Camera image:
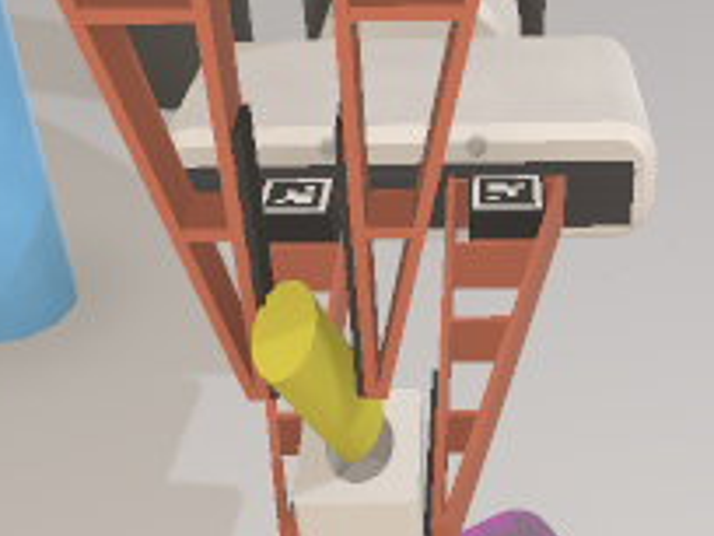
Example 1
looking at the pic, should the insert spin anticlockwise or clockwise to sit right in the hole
anticlockwise
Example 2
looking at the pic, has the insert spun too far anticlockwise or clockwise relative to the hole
clockwise
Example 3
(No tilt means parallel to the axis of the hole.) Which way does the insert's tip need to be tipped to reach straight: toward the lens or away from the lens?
Toward the lens, by 23°.
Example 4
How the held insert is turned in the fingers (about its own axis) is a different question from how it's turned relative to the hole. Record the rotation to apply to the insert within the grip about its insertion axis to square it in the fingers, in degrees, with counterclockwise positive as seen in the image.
+6°
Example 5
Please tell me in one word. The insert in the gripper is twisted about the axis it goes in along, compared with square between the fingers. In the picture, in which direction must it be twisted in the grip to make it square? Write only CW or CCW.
CCW
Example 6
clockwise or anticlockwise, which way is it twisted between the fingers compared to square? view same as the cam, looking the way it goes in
clockwise
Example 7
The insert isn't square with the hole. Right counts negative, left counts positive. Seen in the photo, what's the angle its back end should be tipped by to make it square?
-15°
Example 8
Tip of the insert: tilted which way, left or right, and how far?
15° to the right
